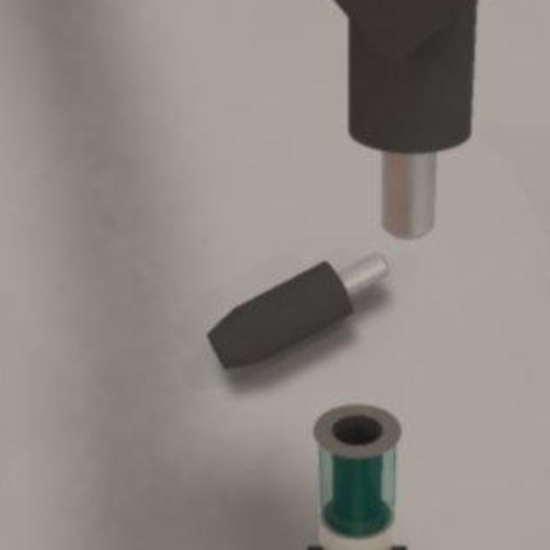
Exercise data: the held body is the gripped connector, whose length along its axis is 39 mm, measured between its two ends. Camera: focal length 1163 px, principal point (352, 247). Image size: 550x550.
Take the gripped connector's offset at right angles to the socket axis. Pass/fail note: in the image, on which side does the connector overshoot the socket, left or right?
Right
